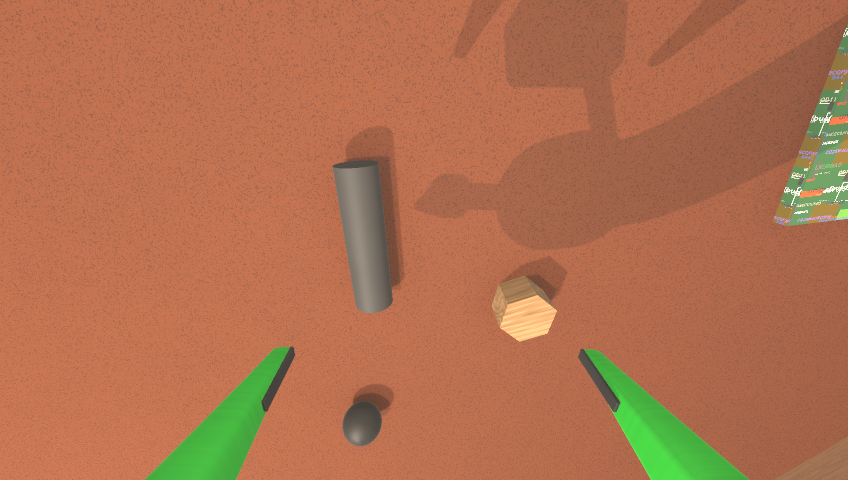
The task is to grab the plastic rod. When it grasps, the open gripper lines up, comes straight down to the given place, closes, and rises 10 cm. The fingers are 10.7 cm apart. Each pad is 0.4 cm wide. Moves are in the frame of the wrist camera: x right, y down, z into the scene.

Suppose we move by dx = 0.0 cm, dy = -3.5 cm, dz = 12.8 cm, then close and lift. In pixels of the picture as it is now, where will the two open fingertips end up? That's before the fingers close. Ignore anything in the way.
(363, 246) and (496, 249)

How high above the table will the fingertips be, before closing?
1.2 cm

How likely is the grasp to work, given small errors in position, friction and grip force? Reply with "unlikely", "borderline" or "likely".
unlikely

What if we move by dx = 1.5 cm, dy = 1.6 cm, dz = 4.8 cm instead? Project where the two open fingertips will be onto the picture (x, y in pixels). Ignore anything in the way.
(362, 346) and (559, 348)

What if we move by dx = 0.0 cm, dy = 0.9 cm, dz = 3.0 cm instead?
(322, 345) and (545, 347)

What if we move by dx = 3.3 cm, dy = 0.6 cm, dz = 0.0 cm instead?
(383, 368) and (664, 369)

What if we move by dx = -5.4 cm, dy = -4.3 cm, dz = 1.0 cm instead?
(170, 234) and (436, 239)
